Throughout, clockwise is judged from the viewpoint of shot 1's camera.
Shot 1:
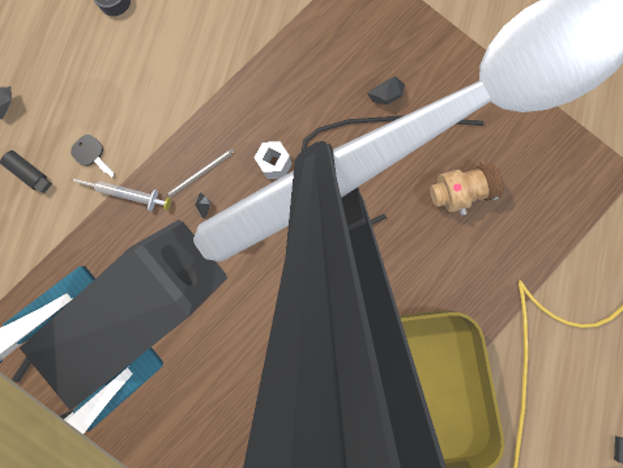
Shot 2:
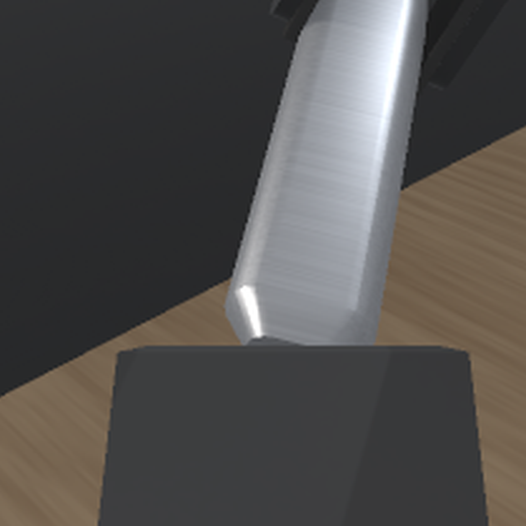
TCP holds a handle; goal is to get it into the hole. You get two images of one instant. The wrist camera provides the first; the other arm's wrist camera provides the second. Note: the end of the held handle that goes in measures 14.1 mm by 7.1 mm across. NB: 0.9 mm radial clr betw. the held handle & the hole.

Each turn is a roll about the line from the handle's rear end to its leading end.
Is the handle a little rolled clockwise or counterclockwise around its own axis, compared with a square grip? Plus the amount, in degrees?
clockwise, 14°

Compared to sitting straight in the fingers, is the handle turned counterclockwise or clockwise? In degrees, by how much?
clockwise, 14°
